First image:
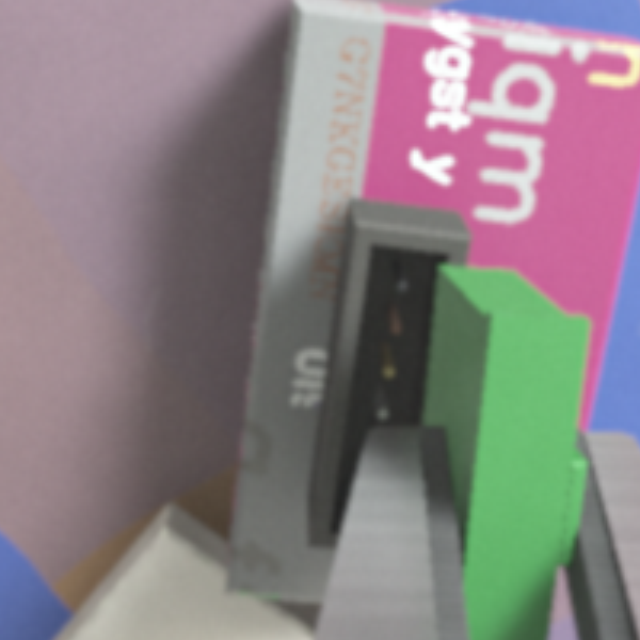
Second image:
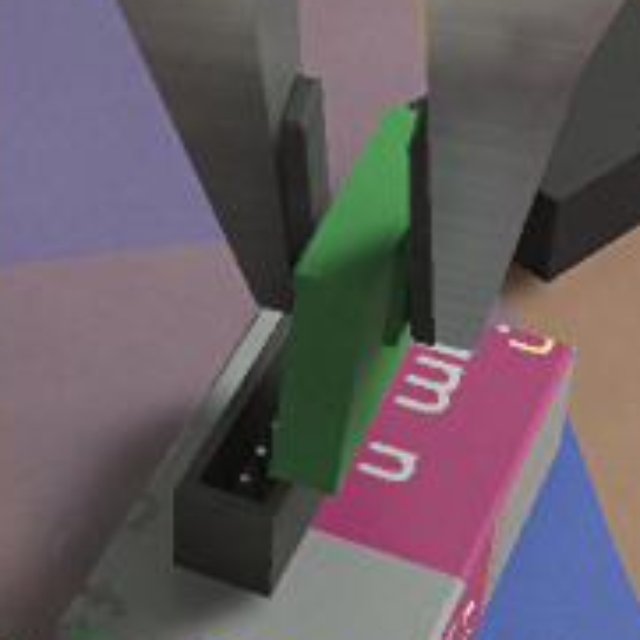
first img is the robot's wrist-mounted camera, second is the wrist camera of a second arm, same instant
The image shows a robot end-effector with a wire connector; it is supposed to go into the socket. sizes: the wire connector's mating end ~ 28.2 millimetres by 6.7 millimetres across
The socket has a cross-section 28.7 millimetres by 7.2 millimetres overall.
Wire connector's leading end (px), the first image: (459, 419)
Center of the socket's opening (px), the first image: (387, 398)
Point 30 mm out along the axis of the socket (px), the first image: (412, 528)
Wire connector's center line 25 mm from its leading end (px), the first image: (515, 509)
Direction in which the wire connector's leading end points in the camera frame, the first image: [-0.08, -0.31, 0.95]
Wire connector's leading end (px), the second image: (345, 400)
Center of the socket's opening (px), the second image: (285, 400)
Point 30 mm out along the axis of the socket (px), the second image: (296, 173)
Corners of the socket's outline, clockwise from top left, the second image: (304, 306), (367, 325), (263, 504), (196, 482)
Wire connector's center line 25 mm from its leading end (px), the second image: (379, 202)
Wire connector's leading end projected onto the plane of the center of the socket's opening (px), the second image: (344, 421)
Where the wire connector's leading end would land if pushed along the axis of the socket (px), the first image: (456, 409)

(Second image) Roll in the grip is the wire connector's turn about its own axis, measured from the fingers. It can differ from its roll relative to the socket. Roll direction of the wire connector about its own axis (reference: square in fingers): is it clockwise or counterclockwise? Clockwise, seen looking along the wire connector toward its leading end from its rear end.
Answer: Clockwise

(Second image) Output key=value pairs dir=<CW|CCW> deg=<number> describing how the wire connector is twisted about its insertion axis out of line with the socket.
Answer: dir=CCW deg=3

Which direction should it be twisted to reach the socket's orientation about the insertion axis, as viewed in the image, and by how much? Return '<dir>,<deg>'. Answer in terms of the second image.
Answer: clockwise,3

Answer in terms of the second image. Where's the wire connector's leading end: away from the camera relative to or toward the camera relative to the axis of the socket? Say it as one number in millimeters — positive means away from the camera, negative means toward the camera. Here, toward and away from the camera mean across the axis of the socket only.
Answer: -2.4

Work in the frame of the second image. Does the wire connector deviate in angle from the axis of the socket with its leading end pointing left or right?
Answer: Left

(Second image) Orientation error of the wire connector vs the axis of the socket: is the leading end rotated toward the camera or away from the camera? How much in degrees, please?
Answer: Toward, 3 degrees

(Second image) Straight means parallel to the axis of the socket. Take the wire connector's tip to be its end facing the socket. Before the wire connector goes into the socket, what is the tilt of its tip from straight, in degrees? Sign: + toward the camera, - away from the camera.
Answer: +3°

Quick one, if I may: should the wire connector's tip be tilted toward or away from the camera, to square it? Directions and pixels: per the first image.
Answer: Toward

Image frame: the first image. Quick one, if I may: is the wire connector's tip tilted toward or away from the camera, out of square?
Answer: Away

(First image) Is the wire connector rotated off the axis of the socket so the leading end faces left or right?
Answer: Left

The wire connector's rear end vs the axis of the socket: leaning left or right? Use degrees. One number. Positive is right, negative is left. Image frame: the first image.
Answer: 4

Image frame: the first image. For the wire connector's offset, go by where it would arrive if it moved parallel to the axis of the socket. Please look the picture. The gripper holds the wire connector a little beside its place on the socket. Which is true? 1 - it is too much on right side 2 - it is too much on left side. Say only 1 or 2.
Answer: 1

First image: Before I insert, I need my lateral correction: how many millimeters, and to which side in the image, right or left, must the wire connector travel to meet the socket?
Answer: 6.0 mm, left
